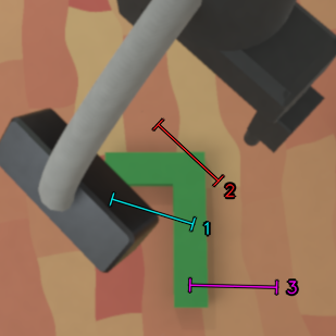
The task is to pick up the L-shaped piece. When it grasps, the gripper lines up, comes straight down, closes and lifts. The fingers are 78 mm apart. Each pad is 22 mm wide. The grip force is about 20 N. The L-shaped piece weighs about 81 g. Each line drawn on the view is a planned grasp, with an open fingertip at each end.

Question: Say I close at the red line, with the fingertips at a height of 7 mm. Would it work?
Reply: No
